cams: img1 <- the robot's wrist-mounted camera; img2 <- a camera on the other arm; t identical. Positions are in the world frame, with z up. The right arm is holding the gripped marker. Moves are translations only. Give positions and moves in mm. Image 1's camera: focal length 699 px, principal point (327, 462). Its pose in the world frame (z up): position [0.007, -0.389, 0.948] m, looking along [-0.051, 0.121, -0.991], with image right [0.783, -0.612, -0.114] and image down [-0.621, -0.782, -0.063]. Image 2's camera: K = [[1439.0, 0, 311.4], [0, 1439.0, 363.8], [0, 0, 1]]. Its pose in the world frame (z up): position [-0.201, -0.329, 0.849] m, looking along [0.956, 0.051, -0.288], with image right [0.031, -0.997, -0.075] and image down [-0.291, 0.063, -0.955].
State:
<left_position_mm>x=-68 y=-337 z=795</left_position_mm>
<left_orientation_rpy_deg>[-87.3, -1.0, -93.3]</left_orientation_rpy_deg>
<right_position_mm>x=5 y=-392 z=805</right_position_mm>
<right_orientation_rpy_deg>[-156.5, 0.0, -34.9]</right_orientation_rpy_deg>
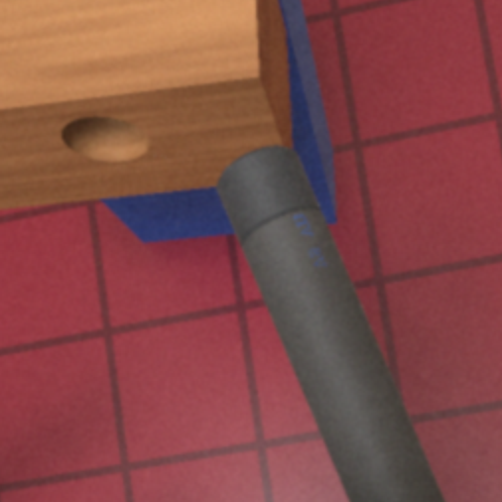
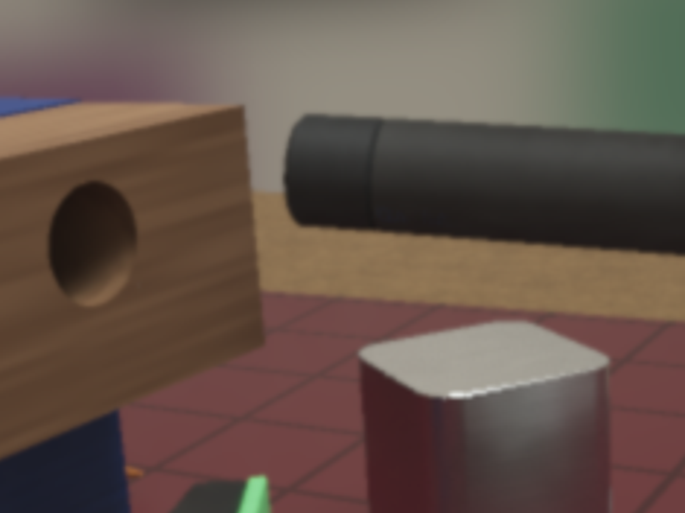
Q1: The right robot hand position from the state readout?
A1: x=5 y=-392 z=805
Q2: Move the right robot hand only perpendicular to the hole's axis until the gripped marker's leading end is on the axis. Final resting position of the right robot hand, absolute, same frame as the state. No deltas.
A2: x=-22 y=-373 z=800
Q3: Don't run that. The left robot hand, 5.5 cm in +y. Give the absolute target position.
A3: x=-68 y=-282 z=795
